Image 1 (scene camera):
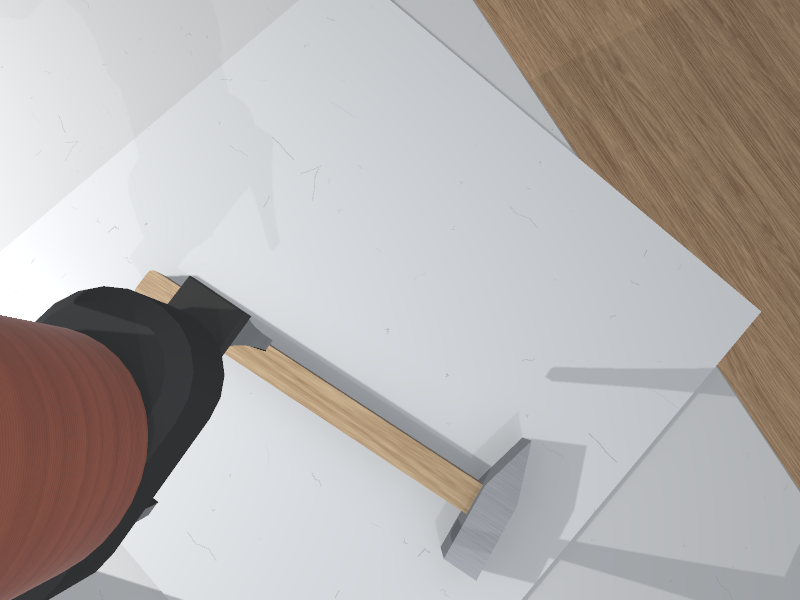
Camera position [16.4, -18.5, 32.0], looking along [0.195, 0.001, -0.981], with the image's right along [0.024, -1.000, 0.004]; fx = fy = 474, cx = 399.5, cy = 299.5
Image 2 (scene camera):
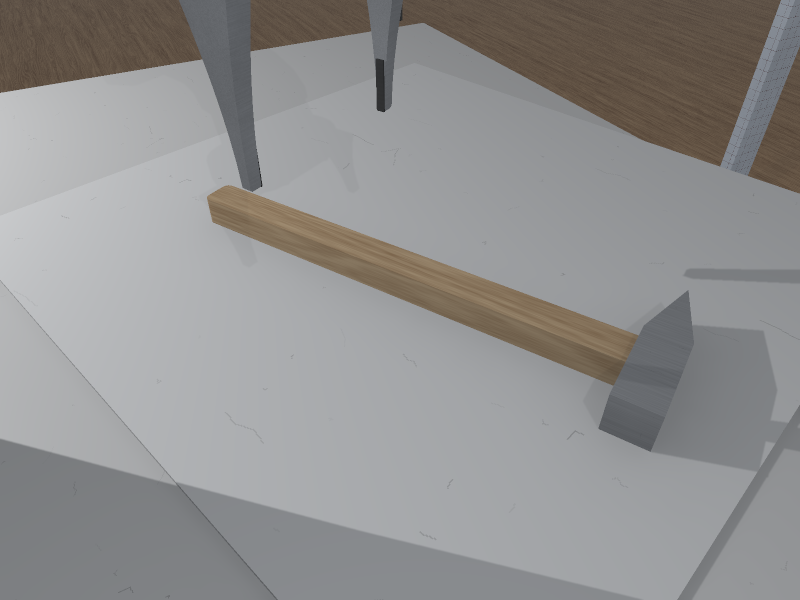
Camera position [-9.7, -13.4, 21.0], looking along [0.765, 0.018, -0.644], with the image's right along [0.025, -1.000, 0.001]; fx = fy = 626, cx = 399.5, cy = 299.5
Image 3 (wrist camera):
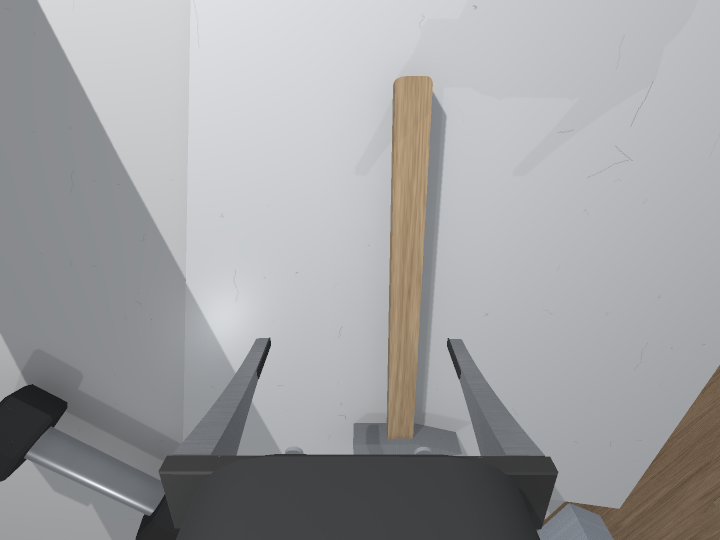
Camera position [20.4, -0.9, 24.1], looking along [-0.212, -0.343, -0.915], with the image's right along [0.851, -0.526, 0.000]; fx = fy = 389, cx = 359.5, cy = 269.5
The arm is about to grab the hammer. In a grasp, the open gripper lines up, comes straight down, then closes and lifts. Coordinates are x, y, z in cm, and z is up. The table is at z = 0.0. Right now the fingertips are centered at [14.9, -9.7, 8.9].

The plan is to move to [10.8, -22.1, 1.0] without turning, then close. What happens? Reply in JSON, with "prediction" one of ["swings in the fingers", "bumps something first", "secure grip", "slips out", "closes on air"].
{"prediction": "secure grip"}

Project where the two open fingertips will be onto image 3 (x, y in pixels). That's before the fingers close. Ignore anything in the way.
[345, 420] and [450, 420]

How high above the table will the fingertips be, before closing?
1.0 cm

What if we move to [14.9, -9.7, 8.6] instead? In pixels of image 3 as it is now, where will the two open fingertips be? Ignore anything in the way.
[272, 337] and [445, 338]

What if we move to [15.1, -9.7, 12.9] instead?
[252, 400] and [473, 400]
